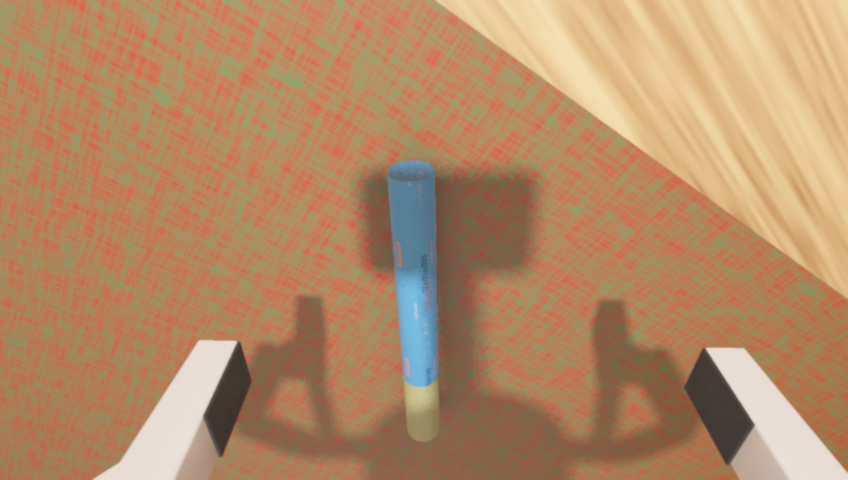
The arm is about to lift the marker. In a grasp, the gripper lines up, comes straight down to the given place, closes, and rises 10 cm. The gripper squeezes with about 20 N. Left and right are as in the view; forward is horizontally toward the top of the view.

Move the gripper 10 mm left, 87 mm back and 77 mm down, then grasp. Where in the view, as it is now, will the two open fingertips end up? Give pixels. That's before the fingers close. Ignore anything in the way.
[316, 364] and [533, 367]

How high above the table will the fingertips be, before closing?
3 mm

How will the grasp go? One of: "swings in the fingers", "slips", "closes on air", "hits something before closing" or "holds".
holds
